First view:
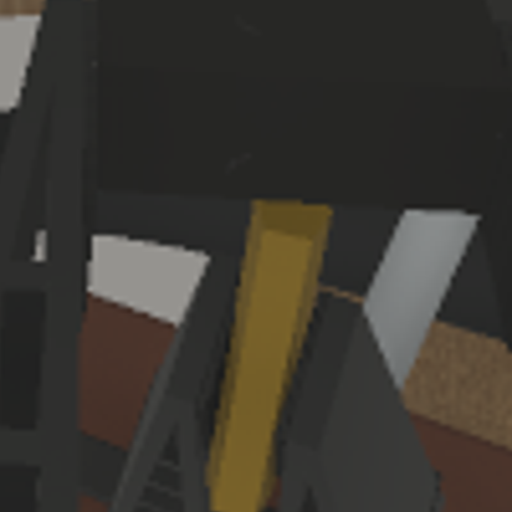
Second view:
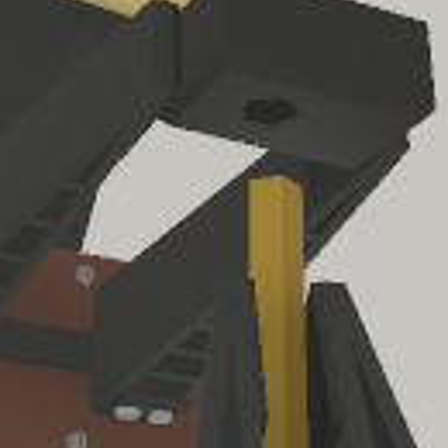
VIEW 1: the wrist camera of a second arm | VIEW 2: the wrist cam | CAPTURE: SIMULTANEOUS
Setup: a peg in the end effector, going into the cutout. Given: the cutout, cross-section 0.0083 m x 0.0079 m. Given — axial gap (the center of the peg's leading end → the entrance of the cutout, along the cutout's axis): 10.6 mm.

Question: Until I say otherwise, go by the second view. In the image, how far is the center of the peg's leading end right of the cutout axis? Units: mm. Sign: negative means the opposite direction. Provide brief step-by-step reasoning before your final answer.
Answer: Leading end at [273, 186], cutout at [269, 111]
Gap along the axis ≈ 10.6 mm
Pushed straight in, it lands at [271, 118]
Its miss has a component of 1.9 px right
Scale that way ≈ 7.25 px/mm
Offset = 1.9 / 7.25 = 0.3 mm
So: 0.3
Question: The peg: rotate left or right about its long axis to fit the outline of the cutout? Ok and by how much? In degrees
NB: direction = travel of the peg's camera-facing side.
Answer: Right, 13 degrees
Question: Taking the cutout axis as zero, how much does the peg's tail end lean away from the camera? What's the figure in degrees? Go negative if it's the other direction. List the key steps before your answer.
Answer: If it were straight, the peg would be seen about 65° from end-on
It's seen about 66° from end-on
Its tail end leans 66 - 65 = 1° farther from the camera, so its leading end points closer to the camera
So: 1
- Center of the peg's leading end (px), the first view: [292, 210]
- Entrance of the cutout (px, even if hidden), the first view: [319, 119]
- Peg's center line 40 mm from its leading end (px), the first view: [242, 467]
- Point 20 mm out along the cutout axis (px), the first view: [290, 264]
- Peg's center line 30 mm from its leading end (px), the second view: [276, 408]
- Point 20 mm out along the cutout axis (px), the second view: [272, 245]
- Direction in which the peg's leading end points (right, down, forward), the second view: [0.06, -0.89, 0.45]
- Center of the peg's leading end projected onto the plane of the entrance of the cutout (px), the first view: [307, 131]
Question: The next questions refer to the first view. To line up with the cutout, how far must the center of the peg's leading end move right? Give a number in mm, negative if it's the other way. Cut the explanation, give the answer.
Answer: 0.8
